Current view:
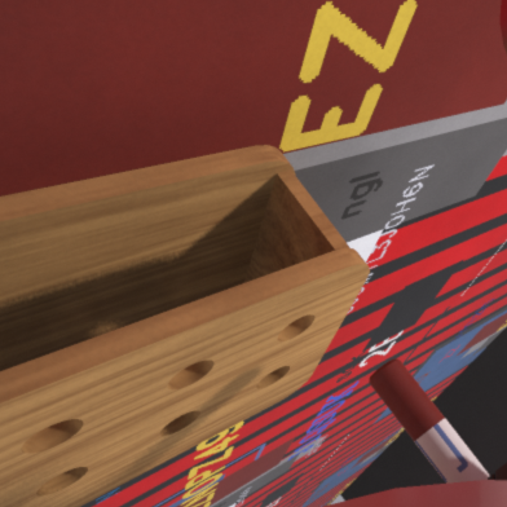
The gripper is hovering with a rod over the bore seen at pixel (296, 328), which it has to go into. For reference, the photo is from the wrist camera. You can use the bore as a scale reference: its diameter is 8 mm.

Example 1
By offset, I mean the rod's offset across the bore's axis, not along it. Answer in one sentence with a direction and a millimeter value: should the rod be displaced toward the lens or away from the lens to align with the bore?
It should be displaced 1.4 mm toward the lens.
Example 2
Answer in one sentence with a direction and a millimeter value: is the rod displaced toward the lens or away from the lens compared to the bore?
It is displaced 1.4 mm away from the lens.
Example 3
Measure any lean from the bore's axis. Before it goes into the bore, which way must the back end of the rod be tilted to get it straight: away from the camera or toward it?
The back end must be tilted 2° toward the camera.
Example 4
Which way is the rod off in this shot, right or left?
It's off to the right.
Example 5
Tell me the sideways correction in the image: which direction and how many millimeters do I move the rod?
Left, 8.3 mm
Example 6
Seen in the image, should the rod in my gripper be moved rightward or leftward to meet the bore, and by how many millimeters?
Leftward, 8.3 mm
